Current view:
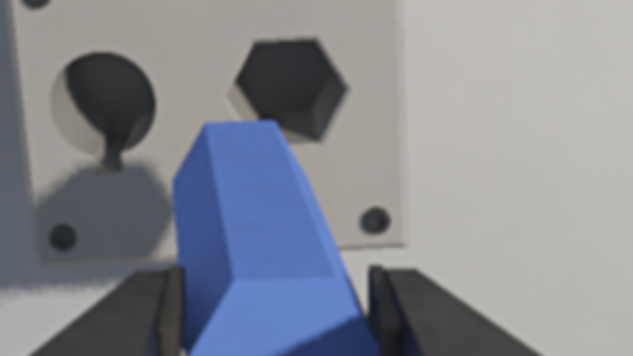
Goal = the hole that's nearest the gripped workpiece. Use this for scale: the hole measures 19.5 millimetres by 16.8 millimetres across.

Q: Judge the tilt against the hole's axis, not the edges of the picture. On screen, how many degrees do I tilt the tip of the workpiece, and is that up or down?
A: 2°, down
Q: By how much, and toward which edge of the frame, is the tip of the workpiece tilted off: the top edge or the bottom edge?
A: 2° toward the top edge
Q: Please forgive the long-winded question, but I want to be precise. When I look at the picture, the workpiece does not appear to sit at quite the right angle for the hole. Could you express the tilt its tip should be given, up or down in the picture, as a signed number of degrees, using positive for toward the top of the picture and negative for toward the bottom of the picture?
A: -2°
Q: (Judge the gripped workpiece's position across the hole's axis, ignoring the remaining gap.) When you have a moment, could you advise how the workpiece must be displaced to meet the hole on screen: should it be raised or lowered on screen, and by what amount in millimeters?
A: Raised, 7 mm
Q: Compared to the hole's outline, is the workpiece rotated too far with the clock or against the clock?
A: with
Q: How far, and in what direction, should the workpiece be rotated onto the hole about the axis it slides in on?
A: 3 degrees counterclockwise
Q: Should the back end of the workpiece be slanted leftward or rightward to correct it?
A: It should be slanted leftward.
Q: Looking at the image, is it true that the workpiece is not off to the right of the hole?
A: Yes
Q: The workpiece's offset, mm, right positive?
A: -7 mm
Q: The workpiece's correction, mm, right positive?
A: 7 mm
